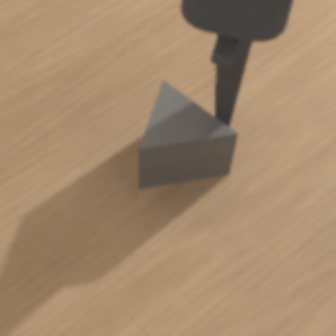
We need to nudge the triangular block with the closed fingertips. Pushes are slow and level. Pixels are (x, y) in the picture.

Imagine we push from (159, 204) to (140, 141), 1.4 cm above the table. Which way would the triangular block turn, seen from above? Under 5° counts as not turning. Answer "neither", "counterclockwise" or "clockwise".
clockwise
